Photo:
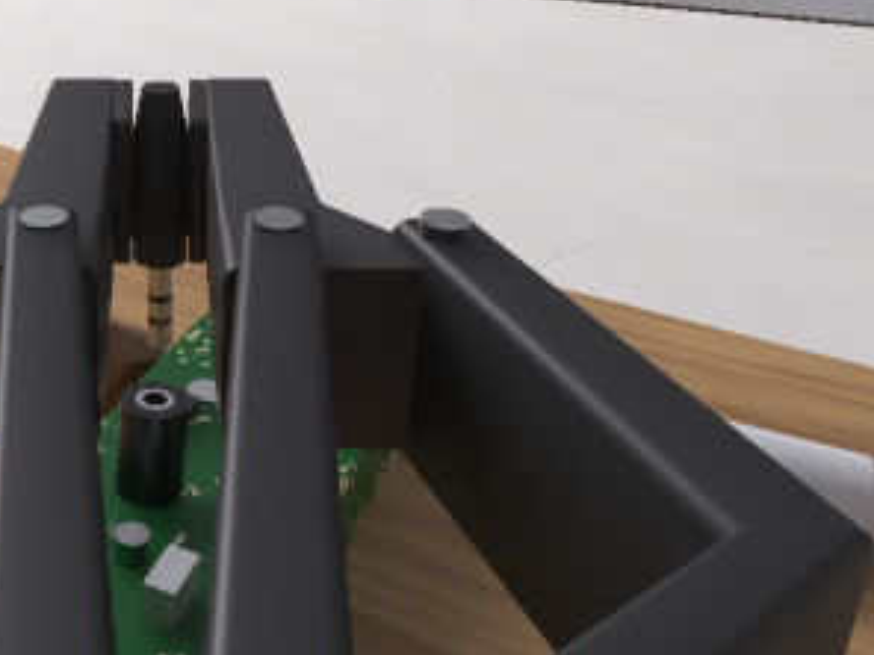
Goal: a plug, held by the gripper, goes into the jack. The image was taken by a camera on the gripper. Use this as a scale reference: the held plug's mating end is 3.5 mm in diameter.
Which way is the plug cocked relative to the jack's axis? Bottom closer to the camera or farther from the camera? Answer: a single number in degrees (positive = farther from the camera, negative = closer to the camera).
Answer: 4
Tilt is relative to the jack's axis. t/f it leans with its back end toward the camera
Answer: true
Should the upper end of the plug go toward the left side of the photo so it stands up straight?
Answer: No
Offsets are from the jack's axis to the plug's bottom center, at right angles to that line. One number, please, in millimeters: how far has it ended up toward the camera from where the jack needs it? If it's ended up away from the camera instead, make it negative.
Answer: +2.6 mm
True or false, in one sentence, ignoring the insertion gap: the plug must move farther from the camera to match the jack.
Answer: True, it must move farther from the camera.
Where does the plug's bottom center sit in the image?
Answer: (160, 345)
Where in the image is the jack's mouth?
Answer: (154, 399)
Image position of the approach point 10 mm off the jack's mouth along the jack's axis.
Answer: (159, 337)
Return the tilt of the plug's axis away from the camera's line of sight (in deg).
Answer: 58
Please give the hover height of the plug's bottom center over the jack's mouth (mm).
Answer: 10.2
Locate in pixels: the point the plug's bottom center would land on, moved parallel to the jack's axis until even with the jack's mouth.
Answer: (155, 409)
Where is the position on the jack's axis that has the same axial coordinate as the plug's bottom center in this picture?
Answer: (159, 336)
